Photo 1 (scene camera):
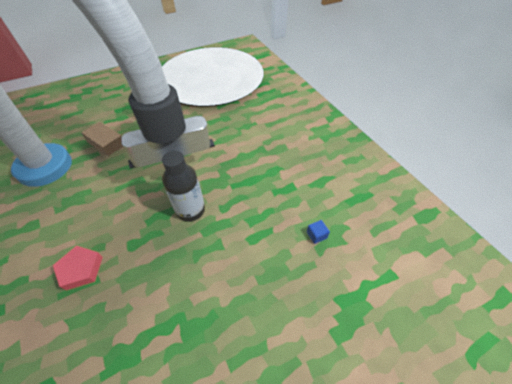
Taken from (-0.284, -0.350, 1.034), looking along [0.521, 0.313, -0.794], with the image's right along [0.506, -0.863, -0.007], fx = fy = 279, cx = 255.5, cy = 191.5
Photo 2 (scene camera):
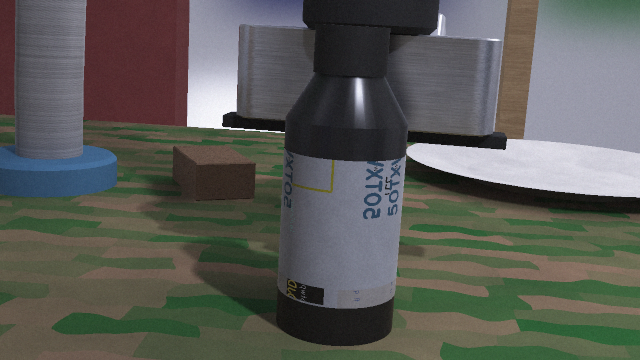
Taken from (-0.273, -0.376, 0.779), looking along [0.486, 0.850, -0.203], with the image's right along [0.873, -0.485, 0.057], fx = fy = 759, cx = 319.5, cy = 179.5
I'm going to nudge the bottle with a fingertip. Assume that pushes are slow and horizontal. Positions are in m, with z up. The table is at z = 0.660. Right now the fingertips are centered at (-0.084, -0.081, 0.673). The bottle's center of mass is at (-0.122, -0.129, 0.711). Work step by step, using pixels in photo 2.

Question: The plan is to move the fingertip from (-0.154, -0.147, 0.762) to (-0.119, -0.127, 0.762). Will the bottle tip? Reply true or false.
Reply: Center of mass: (341, 200)
Path: (296, 70) to (354, 68)
The push is 0.102 m up, and the edge of the base is 0.023 m past the center of mass.
Tipping takes table friction over about 0.2, and most tables have more.
Answer: true
